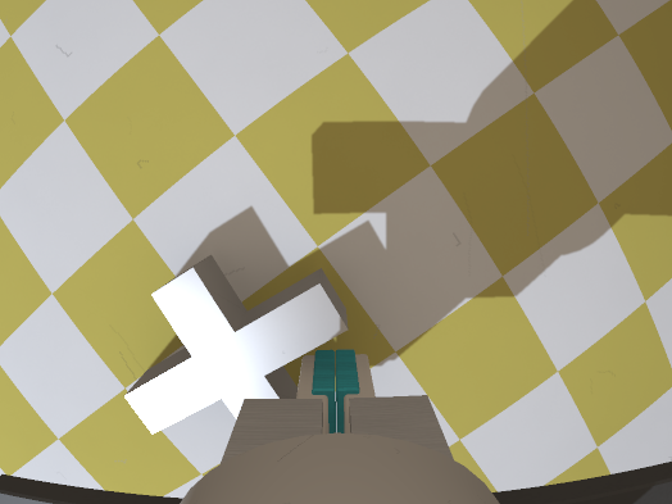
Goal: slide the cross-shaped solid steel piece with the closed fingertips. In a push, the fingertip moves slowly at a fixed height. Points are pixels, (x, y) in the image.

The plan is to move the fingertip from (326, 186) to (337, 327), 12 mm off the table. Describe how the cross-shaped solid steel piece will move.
It slides, and turns clockwise by about 30° (seen from above).
